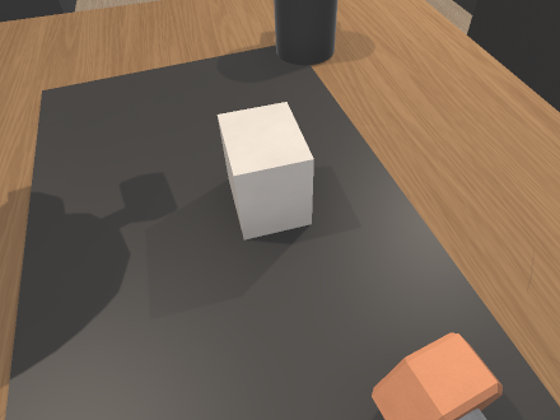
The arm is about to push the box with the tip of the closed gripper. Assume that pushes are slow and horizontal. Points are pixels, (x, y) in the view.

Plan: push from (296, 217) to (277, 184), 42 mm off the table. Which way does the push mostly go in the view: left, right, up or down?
up

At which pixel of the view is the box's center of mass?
(265, 170)

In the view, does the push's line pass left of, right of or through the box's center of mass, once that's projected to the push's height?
Through it

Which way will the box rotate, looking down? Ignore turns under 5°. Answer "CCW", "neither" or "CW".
neither
